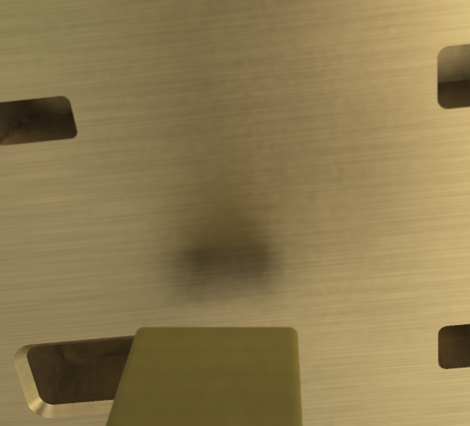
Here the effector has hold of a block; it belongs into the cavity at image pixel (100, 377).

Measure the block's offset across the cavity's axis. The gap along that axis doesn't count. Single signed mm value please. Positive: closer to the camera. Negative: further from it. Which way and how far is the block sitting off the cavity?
19.7

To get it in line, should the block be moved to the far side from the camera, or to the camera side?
To the far side from the camera, 19.7 mm.

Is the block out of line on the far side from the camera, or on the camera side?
On the camera side, 19.7 mm.

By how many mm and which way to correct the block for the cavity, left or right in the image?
16.8 mm left

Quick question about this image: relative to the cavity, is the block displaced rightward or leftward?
It's displaced rightward.

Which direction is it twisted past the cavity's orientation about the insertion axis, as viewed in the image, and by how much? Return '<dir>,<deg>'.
clockwise,6
